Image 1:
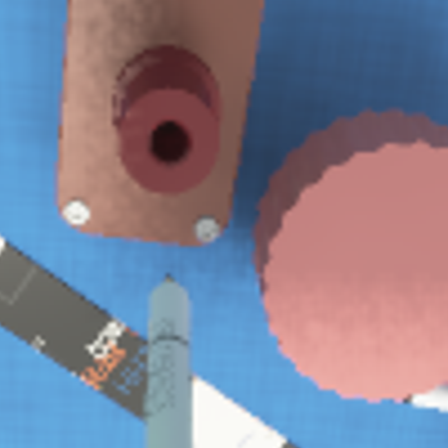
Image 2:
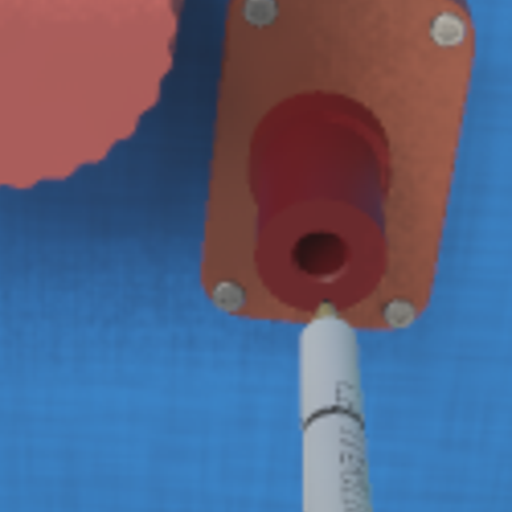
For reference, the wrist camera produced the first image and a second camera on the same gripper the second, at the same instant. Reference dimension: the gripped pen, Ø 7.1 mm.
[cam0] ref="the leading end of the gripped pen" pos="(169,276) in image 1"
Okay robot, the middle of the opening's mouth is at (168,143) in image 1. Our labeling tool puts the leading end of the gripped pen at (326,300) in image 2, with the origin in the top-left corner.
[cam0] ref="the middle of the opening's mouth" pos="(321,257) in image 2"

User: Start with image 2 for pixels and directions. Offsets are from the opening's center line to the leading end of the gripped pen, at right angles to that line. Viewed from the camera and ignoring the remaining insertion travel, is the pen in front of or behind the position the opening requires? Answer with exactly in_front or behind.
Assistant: in_front

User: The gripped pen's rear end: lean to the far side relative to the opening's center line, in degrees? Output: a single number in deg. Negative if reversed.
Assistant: -4

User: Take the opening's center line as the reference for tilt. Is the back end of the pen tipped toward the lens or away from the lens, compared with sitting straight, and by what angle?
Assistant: Toward the lens, 4°

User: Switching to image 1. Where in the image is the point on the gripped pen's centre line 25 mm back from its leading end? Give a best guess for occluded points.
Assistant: (169,338)

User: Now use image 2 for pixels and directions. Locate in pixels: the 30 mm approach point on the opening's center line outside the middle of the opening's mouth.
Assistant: (322,370)

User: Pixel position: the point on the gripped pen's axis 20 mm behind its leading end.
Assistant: (330,382)

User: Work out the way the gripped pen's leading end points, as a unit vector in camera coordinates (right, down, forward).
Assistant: [-0.02, -0.38, 0.93]

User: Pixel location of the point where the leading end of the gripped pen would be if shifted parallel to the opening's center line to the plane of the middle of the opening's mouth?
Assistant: (323,172)

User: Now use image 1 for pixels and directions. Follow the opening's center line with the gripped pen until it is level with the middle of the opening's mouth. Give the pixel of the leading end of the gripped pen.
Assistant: (166,217)

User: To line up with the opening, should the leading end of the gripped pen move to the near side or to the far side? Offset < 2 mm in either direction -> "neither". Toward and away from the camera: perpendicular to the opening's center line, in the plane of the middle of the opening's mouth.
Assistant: near side

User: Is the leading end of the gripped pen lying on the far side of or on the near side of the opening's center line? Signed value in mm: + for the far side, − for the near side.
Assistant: +14.8
